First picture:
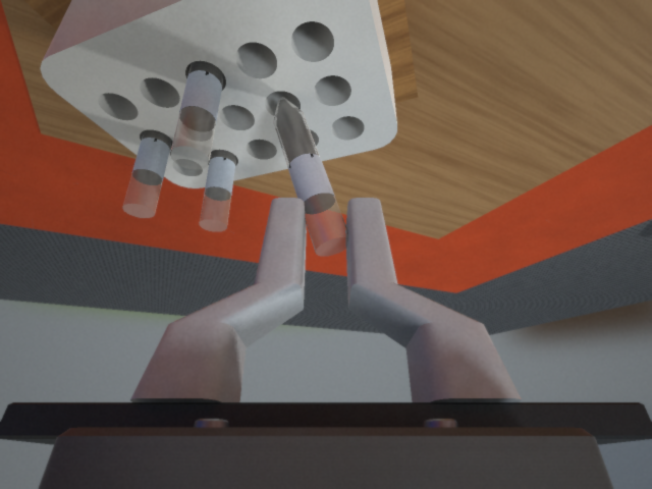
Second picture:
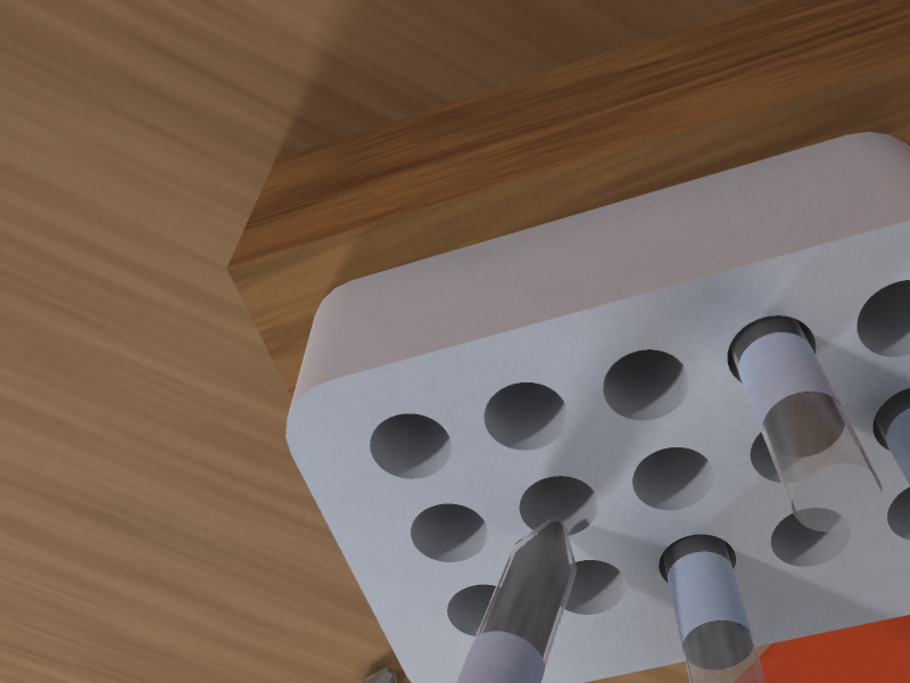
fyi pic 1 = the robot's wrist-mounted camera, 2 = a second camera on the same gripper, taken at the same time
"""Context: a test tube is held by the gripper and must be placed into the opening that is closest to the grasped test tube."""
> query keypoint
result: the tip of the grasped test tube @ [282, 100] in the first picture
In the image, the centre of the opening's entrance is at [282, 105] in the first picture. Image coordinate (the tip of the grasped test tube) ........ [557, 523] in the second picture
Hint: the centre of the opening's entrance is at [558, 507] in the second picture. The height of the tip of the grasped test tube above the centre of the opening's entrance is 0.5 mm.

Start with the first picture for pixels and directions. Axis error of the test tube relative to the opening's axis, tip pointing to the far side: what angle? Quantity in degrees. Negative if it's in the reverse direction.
4
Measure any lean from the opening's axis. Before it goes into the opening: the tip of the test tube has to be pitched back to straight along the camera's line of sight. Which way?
Toward the lens
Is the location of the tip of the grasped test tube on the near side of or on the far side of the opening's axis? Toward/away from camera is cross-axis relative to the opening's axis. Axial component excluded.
near side
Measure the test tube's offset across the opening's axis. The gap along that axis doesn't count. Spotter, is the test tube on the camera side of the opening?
Yes
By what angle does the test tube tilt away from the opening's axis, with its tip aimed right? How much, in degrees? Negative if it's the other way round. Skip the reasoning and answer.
-17
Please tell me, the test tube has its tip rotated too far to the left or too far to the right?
Too far to the left.
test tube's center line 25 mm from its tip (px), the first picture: [302, 158]
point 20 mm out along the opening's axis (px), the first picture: [279, 153]
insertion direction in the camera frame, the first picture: [0.00, -0.91, 0.42]
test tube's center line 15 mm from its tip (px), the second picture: [532, 592]
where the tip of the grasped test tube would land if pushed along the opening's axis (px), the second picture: [557, 520]
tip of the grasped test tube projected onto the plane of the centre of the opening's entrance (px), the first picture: [282, 99]
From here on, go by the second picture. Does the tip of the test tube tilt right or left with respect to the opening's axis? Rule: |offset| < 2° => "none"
right
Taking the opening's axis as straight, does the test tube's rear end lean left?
yes
